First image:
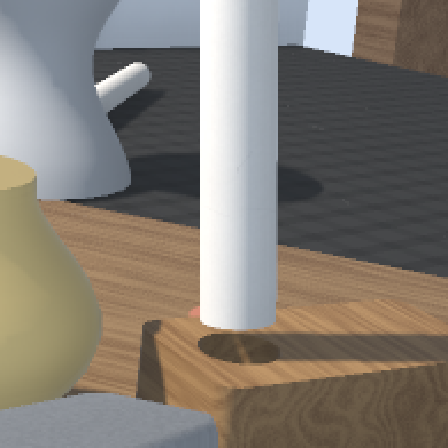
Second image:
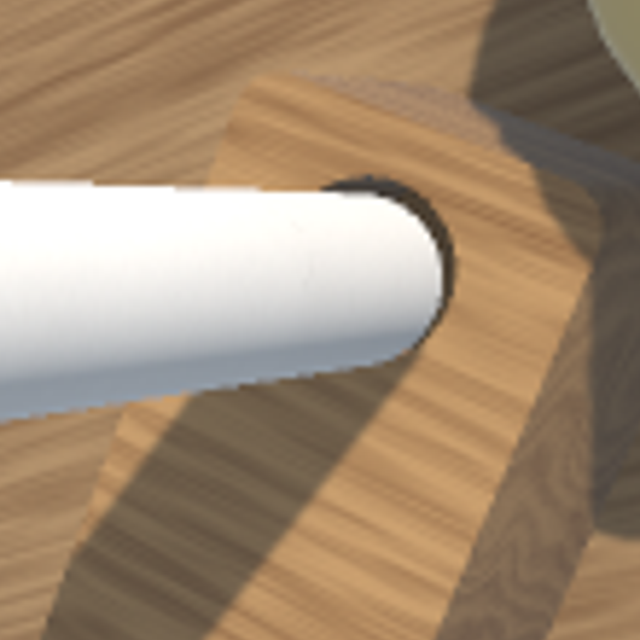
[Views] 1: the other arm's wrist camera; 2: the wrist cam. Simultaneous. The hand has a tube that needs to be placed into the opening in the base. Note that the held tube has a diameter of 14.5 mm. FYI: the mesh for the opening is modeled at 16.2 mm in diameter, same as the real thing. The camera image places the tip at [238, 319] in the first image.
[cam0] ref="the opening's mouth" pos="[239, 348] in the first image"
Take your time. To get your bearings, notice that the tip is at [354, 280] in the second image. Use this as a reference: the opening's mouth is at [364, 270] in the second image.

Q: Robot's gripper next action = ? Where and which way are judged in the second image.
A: Tilt the tube's back end 7 degrees further from the camera, pivoting on its tip. Move the tube 0.8 mm toward the top of the picture and 1.5 mm further from the camera. Then slide it straight in.
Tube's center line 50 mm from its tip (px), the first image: [239, 58]
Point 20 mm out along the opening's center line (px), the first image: [251, 248]
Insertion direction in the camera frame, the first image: [-0.10, 0.97, 0.20]
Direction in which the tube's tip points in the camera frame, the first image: [0.00, 0.99, 0.13]
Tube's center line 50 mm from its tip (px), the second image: [113, 294]
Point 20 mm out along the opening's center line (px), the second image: [254, 275]
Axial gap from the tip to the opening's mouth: 5.2 mm
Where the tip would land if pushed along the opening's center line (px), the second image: [381, 278]
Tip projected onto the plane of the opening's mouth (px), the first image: [235, 345]
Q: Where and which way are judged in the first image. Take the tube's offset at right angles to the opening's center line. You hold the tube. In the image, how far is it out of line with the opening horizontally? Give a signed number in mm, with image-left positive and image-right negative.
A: +0.9 mm
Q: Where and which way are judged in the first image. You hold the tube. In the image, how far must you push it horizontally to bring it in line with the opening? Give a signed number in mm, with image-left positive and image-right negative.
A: -0.9 mm
